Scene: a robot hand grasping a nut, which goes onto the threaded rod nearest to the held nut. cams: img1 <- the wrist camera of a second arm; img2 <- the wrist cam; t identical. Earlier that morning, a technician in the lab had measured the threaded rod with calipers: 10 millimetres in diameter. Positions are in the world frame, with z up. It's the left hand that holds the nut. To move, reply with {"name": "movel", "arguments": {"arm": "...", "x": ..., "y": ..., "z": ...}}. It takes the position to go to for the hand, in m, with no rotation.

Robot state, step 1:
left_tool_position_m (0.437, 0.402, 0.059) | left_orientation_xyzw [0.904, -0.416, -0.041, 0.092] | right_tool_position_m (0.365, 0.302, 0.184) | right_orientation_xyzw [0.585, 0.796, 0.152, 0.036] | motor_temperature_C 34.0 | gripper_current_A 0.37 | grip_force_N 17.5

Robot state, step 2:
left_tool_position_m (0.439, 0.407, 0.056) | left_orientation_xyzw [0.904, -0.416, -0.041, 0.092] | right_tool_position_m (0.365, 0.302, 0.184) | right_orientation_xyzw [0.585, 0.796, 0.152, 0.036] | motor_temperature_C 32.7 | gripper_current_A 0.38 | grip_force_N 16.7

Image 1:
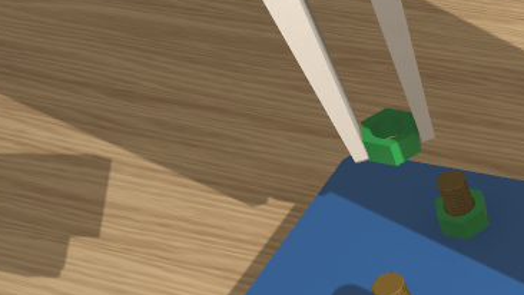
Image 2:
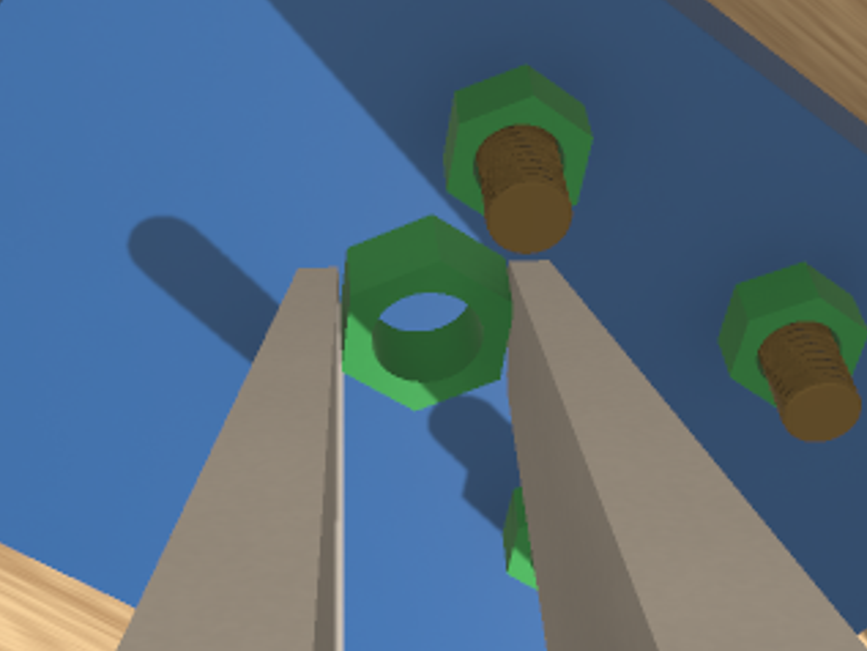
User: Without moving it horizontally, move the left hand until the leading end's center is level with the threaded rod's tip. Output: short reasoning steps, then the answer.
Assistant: Now at (0.439, 0.407, 0.056)
Move by (0.000, 0.000, -0.017)
x: 0.439 + 0.000 = 0.439
y: 0.407 + 0.000 = 0.407
z: 0.056 - 0.017 = 0.039
Final answer: {"name": "movel", "arguments": {"arm": "left", "x": 0.439, "y": 0.407, "z": 0.039}}
